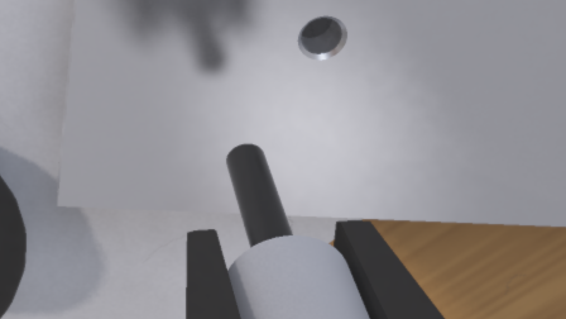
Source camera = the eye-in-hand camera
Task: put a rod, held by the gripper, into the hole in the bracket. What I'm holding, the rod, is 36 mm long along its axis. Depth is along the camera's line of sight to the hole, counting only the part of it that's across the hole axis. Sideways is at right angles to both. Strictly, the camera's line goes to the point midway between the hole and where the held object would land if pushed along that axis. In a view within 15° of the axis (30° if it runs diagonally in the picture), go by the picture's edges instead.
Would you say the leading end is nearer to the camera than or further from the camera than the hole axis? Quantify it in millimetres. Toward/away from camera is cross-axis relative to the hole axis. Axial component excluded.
Further, 4 mm
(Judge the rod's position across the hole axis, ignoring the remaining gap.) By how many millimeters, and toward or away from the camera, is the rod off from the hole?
4 mm away from the camera.
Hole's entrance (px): [322, 38]
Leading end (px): [245, 159]
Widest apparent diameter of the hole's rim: 42 px
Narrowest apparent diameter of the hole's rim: 35 px
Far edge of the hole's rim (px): [329, 54]
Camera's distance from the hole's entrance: 12.3 cm
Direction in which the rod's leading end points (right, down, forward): [-0.06, -0.45, 0.89]
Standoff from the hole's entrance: 12 mm
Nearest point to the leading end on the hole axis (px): [349, 86]
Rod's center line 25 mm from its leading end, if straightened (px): [294, 310]
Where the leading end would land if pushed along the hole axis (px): [228, 106]
